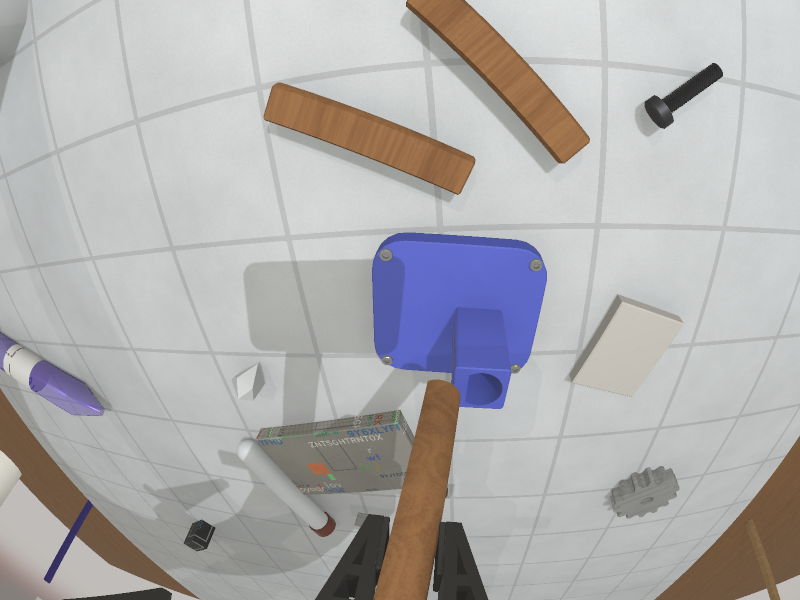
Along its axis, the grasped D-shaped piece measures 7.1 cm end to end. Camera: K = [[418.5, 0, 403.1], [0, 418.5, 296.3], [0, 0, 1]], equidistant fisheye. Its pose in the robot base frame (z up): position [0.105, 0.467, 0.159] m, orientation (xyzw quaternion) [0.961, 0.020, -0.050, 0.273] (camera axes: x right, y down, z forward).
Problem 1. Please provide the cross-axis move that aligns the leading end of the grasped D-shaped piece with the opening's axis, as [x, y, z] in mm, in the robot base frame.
[13.4, 0.6, 0.0]

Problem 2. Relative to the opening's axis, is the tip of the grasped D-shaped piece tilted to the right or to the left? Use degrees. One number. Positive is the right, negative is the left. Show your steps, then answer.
Tip at (439, 394)
50 mm back along its center line: (410, 532)
If it were straight, that would be at (429, 534)
The difference has a component of 18.9 px to the left
At about 4.09 px/mm, that's 18.9 / 4.09 = 4.6 mm
Its back end leans asin(4.6 / 50) = 5° that way, so its tip points to the right
=> 5

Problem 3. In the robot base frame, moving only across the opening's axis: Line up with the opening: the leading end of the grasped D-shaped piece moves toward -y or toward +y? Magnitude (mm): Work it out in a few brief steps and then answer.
Move to the right ≈ 13.4 mm, along [1.00, 0.09, 0.00]
Move further from the camera ≈ 0.7 mm, along [0.09, -1.00, 0.00]
y: 13.4 × 0.09 + 0.7 × -1.0 = 0.5 mm
=> 0.5 mm +y

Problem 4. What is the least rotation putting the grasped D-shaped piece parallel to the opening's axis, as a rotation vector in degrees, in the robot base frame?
[0, 5, 0]

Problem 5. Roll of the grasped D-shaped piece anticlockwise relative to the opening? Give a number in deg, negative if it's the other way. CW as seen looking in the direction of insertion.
-1

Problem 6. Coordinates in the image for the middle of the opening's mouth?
(480, 389)

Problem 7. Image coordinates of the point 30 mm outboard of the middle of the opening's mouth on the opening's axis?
(482, 463)

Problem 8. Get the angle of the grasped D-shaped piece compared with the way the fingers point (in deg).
9

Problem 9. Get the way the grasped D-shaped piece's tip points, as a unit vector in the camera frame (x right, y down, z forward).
[0.20, -0.52, 0.83]

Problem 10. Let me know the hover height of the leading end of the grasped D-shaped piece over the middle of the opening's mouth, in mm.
2.6

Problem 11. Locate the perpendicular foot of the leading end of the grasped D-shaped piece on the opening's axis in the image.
(480, 395)

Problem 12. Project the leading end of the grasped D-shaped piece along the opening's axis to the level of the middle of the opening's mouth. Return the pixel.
(439, 388)

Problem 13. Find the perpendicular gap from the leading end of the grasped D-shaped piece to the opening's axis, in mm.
13.4
